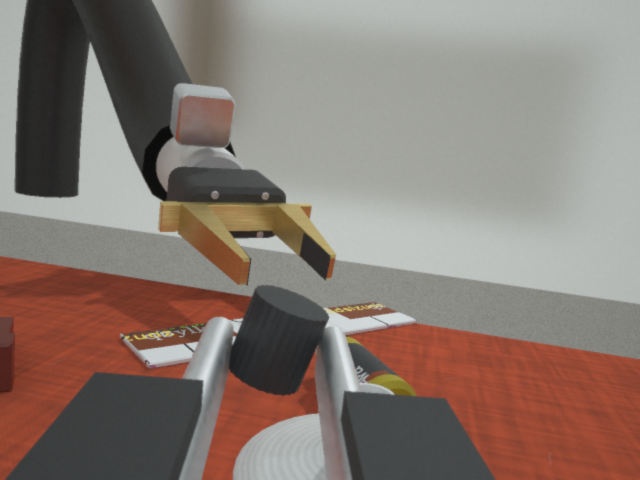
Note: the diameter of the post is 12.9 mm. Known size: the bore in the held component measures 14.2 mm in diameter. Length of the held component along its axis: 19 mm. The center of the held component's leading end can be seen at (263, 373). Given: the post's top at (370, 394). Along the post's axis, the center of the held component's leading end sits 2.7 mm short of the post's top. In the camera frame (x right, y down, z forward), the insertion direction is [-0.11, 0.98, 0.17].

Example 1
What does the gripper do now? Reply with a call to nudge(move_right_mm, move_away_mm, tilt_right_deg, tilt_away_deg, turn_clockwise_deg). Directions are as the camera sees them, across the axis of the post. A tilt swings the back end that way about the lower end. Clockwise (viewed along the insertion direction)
nudge(26.2, 1.6, -16, -1, 0)
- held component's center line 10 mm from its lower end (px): (278, 336)
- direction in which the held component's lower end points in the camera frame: [-0.38, 0.91, 0.15]
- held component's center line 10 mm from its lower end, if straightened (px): (266, 333)
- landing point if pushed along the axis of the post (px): (262, 384)
